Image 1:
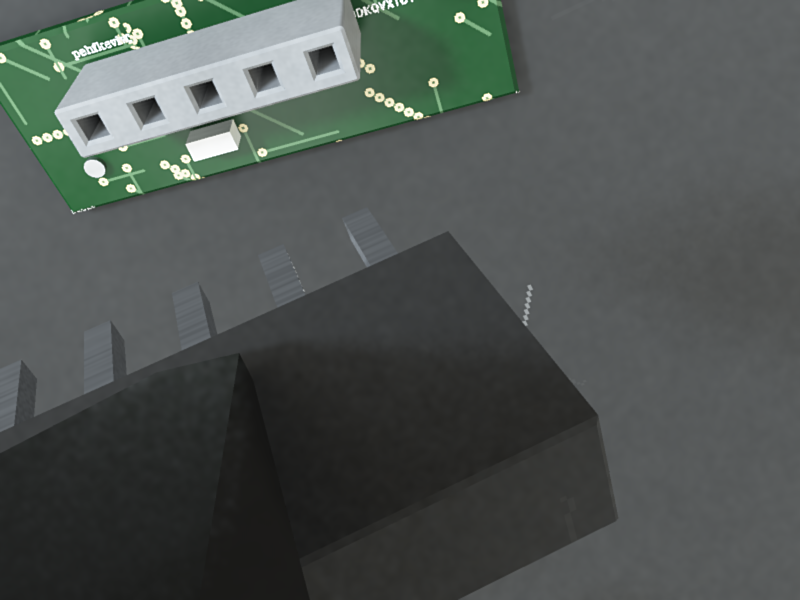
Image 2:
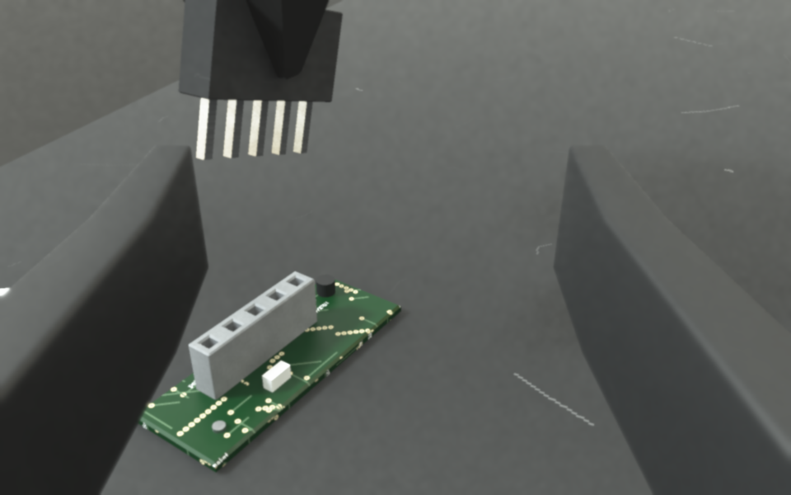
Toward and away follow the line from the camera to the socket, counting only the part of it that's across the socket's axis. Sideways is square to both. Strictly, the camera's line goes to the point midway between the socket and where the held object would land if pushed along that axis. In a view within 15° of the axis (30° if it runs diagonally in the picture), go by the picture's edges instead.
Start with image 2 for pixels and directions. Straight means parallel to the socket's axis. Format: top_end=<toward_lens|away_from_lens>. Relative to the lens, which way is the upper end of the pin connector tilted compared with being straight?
top_end=away_from_lens
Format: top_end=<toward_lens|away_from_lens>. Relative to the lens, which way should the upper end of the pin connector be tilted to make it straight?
top_end=toward_lens
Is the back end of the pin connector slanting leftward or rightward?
It slants rightward.
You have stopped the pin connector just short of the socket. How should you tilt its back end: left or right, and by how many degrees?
Left, 12°
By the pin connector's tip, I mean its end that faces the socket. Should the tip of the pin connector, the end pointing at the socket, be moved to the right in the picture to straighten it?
Yes
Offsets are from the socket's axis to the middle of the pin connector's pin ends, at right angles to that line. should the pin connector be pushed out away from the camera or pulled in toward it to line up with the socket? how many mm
pulled in toward the camera, 3.5 mm
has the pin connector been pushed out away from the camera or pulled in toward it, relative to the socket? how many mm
pushed out away from the camera, 3.5 mm
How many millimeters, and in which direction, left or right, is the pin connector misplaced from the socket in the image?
4.2 mm, right
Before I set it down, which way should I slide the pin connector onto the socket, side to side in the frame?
Left
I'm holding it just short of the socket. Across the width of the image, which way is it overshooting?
To the right.
